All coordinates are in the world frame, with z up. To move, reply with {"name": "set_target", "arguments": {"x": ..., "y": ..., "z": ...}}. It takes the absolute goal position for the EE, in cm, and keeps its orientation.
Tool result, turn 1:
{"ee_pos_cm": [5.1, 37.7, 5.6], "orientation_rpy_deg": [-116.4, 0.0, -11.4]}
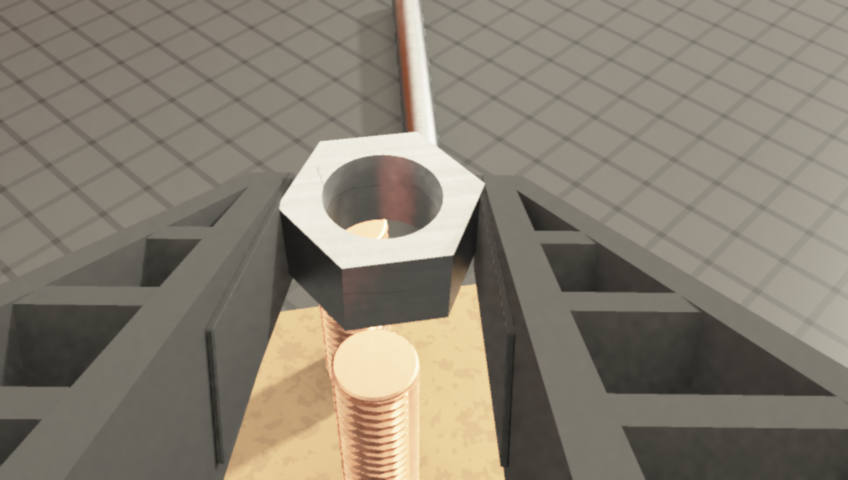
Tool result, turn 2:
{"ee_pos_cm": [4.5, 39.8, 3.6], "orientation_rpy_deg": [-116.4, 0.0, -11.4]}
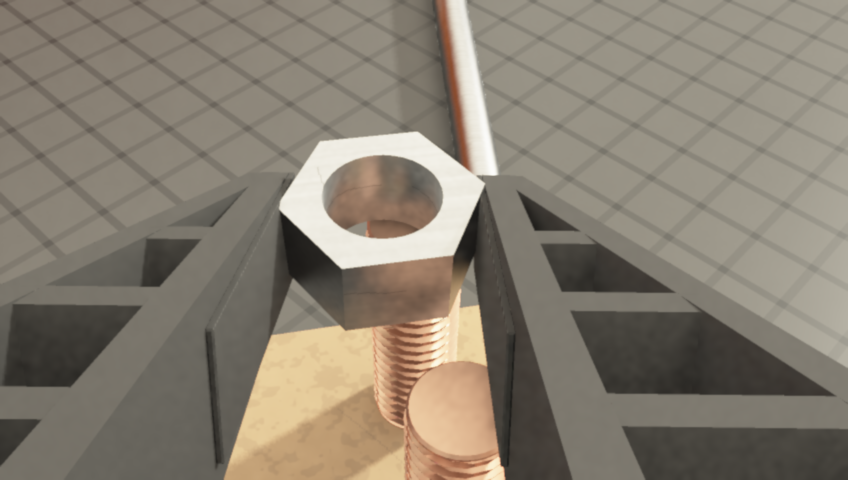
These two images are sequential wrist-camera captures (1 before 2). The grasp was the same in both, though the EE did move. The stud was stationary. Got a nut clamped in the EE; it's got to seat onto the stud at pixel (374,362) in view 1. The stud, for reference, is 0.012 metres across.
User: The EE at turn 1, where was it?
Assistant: [5.1, 37.7, 5.6]

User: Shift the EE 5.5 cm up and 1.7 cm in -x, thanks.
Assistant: {"name": "set_target", "arguments": {"x": 2.8, "y": 39.8, "z": 9.1}}
